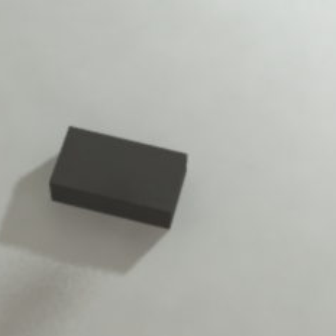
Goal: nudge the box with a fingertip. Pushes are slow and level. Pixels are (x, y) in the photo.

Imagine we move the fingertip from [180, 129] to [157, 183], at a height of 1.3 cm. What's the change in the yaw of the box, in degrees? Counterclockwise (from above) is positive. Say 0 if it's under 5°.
-38
